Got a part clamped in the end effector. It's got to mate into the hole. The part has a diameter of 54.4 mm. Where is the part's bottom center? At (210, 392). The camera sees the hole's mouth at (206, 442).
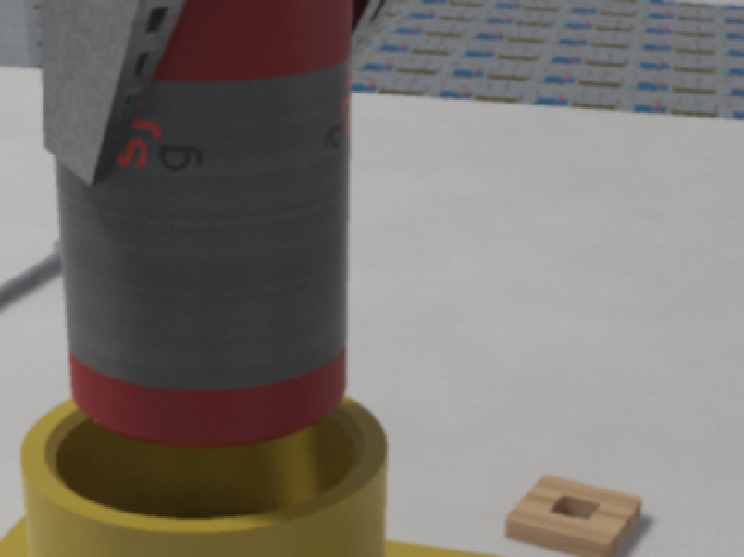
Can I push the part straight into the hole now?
Yes. It's lined up and straight, so slide it straight in.
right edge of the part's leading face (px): (335, 389)
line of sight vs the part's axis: 65 degrees
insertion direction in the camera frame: [-0.03, 0.89, 0.45]
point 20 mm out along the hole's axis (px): (203, 351)
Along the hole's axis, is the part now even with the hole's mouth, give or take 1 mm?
no
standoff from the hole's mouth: 11.6 mm
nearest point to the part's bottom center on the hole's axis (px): (204, 390)
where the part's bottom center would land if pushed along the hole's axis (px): (212, 443)
